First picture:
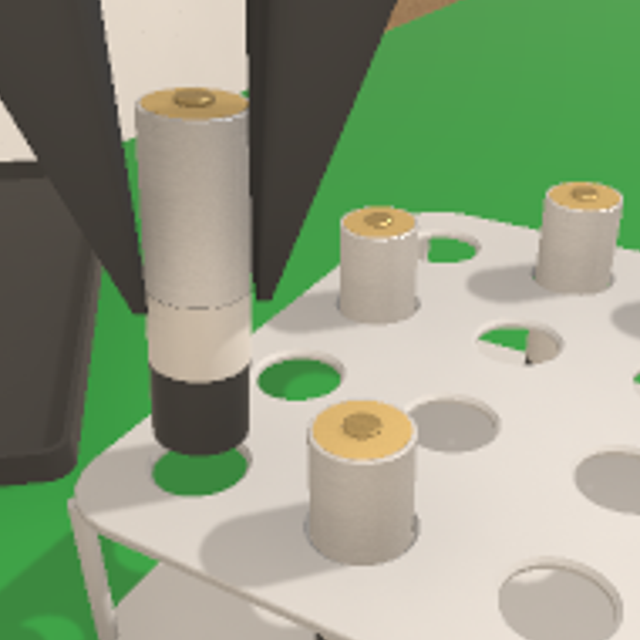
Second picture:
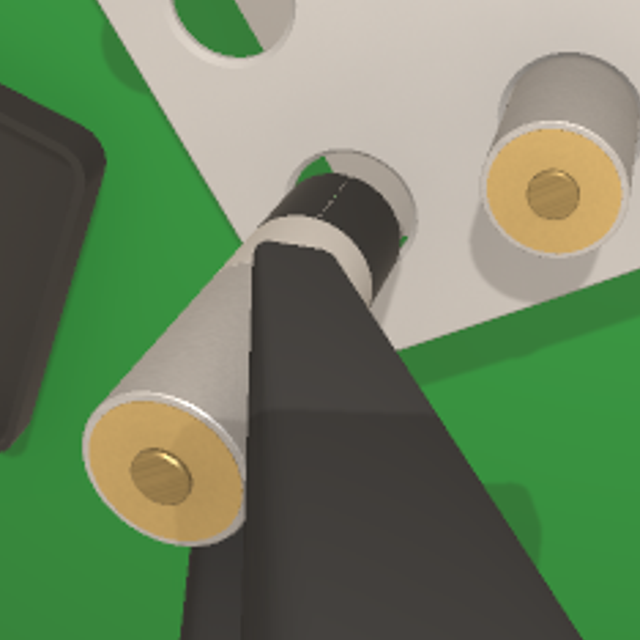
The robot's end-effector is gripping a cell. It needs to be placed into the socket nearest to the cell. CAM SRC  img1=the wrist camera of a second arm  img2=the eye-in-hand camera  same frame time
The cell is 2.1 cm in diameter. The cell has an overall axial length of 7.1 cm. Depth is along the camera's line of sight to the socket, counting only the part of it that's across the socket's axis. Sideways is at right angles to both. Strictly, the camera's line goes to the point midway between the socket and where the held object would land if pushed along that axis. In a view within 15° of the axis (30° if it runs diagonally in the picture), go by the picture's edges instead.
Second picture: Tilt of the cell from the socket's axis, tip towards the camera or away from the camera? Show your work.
If it were straight, the cell would be seen about 33° from end-on
It's seen about 28° from end-on
Its tail end leans 33 - 28 = 5° towards the camera, so its tip points away from the camera
Answer: Away

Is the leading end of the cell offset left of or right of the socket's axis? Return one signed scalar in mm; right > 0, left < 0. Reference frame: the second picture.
0.1

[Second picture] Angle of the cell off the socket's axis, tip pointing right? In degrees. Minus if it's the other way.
2

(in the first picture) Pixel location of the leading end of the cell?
(201, 429)

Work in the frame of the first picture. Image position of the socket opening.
(199, 462)

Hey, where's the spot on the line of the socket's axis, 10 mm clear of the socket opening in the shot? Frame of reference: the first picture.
(194, 426)

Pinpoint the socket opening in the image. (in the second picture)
(349, 213)

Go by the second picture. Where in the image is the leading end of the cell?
(338, 233)

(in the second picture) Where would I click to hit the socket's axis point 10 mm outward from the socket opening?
(333, 241)

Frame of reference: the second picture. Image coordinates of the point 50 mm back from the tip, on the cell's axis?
(227, 386)

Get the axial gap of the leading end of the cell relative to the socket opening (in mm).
9.2 mm

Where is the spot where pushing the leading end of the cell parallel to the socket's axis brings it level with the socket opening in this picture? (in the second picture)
(353, 208)

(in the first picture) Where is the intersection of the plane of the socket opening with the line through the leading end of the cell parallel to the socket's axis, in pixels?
(205, 462)

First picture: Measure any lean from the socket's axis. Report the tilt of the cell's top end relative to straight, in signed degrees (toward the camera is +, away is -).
-2°
